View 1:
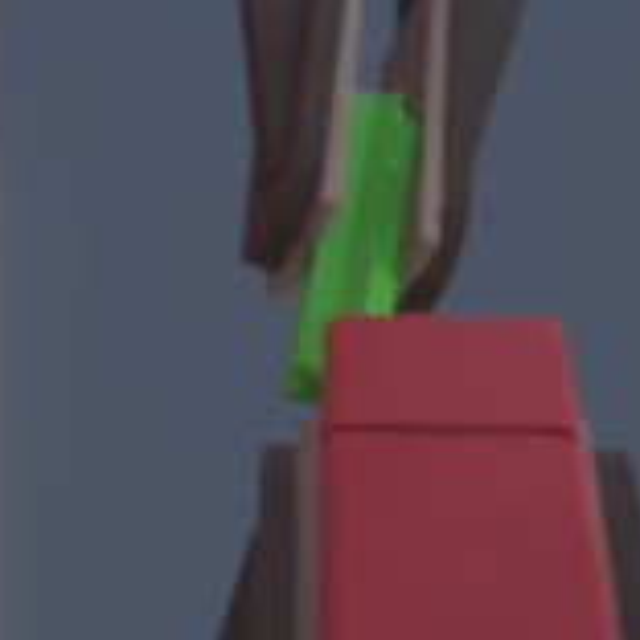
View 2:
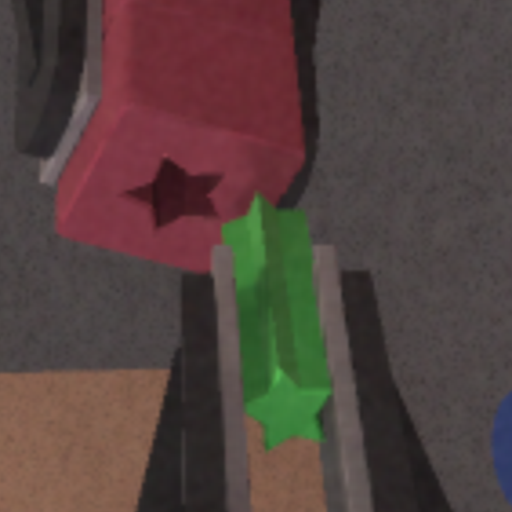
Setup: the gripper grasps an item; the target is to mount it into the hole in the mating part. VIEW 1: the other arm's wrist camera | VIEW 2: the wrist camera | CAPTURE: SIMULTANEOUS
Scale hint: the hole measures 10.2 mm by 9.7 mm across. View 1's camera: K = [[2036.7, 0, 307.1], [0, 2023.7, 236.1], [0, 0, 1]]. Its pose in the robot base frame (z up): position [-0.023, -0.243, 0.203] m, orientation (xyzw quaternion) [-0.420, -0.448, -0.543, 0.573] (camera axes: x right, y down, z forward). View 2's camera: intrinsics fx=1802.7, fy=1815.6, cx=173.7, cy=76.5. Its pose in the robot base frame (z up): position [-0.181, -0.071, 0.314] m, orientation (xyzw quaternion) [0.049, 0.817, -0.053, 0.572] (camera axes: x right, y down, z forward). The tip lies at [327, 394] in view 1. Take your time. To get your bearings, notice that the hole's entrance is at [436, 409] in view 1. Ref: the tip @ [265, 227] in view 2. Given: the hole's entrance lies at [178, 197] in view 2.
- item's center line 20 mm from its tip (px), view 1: [359, 209]
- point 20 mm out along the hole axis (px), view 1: [426, 273]
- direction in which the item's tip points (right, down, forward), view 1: [-0.15, 0.77, -0.62]
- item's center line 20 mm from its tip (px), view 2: [278, 337]
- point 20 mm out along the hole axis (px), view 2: [183, 364]
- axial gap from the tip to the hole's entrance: 1.3 mm
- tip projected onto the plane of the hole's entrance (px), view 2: [264, 217]
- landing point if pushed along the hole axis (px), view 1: [327, 404]
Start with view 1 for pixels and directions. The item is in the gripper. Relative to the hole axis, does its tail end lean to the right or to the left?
right
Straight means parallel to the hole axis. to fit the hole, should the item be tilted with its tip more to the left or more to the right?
right
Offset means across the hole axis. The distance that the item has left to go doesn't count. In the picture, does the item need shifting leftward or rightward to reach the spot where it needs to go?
It needs shifting rightward.
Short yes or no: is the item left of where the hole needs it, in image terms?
Yes
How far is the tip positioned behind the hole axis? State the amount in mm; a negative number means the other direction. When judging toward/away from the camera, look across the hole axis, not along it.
-1.0
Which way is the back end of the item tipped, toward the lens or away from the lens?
Toward the lens
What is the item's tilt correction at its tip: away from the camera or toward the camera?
The tip needs 18° toward the camera.
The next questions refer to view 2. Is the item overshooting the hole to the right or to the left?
right
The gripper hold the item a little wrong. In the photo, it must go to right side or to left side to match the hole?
Left side
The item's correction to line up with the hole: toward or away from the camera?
Toward
